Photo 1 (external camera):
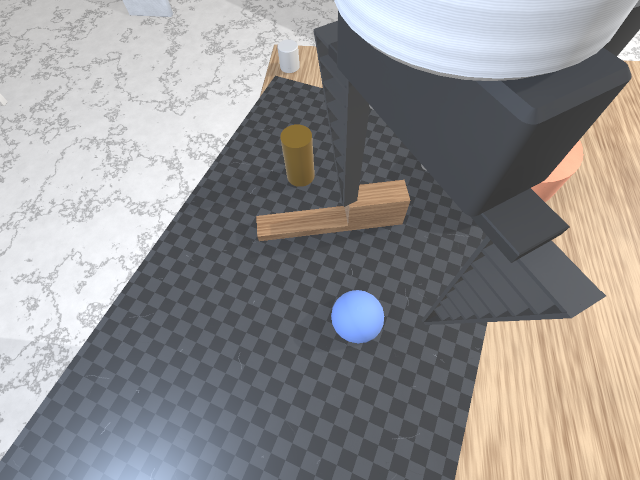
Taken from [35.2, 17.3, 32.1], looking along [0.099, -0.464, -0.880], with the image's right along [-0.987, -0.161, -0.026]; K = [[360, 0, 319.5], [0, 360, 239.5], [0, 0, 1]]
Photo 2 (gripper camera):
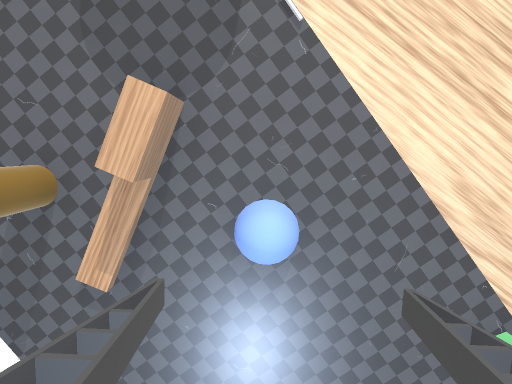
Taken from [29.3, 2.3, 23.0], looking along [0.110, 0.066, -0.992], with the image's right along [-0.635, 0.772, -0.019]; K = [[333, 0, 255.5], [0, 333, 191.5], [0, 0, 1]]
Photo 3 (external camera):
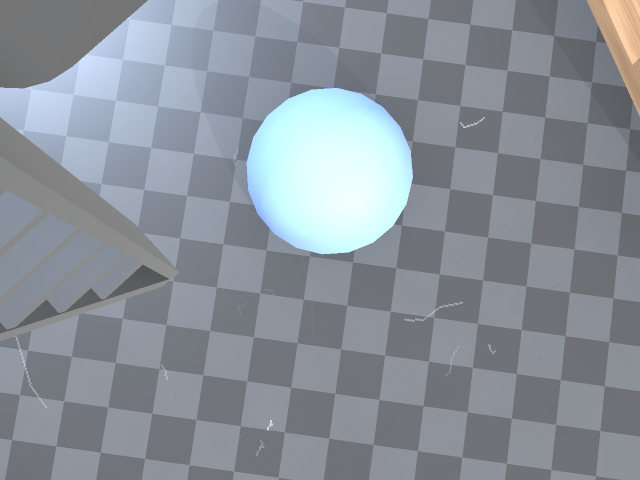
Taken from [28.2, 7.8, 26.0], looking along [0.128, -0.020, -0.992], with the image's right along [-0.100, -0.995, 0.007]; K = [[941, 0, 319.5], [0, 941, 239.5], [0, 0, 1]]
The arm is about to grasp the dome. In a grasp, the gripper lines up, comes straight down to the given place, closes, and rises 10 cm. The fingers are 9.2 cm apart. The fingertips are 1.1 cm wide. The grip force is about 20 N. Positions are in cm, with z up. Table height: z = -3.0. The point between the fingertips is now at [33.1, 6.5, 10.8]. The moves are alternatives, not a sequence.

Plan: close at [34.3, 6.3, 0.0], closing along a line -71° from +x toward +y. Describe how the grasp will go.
The fingers miss it, and close on air.

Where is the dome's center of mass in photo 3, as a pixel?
[330, 165]

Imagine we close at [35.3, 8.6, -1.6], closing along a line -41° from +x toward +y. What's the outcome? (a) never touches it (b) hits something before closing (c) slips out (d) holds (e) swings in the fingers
c
